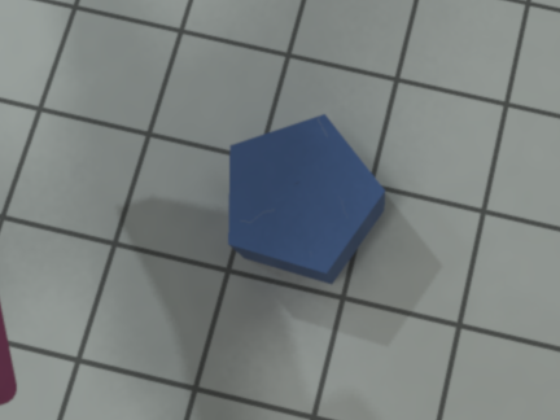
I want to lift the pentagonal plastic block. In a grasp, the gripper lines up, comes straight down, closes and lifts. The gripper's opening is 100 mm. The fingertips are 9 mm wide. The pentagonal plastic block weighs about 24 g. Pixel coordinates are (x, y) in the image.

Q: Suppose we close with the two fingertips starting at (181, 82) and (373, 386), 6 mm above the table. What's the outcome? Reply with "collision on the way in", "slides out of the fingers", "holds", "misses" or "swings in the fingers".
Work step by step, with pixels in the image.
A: Way in: clear.
The fingers overlap it by 18 mm from their tips.
Width at the pads: 40 mm
Once gripped, the pads press on it about 20° from head-on.
Weight: about 24 g
Center of mass: (303, 202), 10 mm horizontally from the middle of where it's gripped
The pads can hold that.
Answer: holds
